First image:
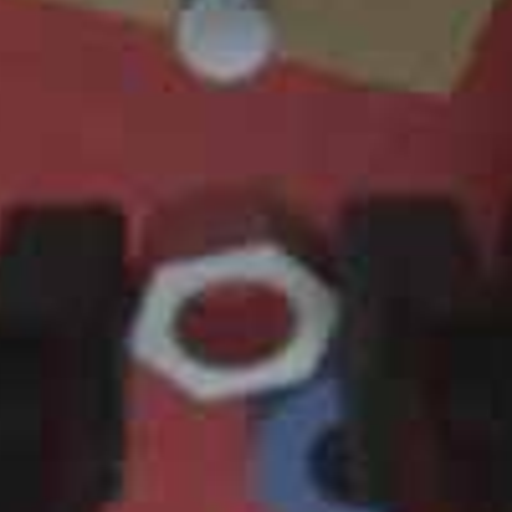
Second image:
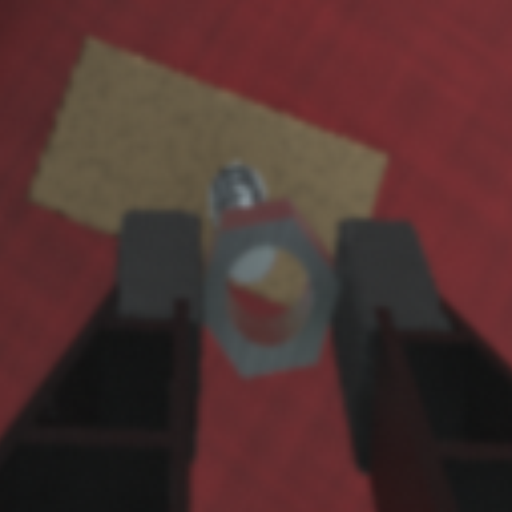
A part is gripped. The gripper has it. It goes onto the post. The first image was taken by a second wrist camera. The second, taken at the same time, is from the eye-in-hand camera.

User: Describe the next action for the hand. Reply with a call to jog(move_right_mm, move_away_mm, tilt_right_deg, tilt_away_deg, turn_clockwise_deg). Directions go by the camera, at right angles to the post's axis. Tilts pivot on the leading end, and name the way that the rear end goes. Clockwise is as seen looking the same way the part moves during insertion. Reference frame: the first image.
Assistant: jog(0.7, -6.7, -3, -2, 0)
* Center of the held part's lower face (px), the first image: (227, 258)
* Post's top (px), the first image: (225, 40)
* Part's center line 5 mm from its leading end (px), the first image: (232, 297)
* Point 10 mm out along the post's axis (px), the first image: (228, 95)
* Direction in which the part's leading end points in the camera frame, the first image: [-0.06, -0.66, 0.75]
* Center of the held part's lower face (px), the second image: (265, 270)
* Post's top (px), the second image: (246, 249)
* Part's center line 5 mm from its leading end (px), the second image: (267, 285)
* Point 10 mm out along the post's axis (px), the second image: (251, 276)
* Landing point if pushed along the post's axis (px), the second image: (251, 201)
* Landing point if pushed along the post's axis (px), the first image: (220, 97)
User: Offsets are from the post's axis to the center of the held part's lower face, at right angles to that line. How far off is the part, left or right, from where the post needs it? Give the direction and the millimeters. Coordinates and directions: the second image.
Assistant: 2.1 mm right
